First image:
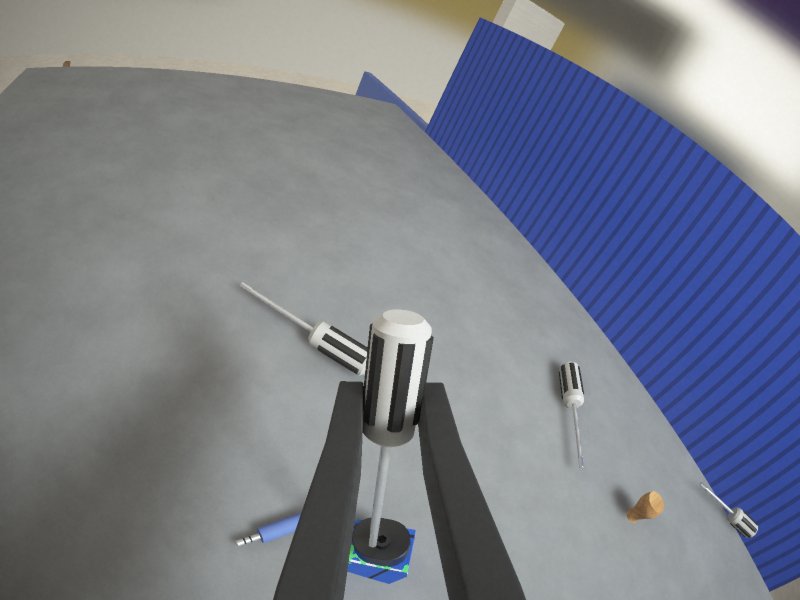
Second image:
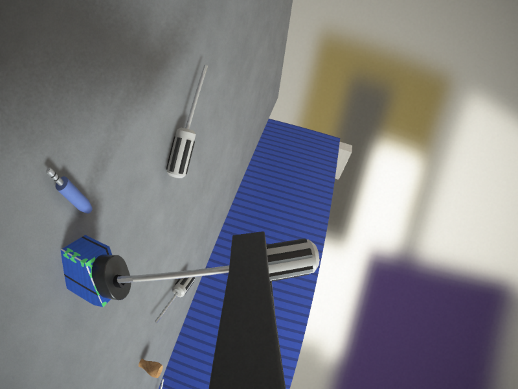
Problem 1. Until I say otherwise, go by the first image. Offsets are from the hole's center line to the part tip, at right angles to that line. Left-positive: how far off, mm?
4.8 mm
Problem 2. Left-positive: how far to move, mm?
-4.8 mm
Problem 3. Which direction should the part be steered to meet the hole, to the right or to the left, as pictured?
It should be steered to the right.
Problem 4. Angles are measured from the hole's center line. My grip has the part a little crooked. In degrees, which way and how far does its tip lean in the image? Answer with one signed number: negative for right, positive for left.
9°
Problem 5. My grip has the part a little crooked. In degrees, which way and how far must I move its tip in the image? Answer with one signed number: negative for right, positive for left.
-9°
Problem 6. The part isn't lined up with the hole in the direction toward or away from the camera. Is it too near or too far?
Too near
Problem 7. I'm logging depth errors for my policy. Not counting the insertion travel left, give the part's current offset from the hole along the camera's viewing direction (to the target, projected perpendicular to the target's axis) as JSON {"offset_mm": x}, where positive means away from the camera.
{"offset_mm": -2.7}
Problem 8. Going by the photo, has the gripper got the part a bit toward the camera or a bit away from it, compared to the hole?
A bit toward the camera, 2.7 mm.
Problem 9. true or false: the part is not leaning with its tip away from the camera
true
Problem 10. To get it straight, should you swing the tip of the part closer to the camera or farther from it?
farther
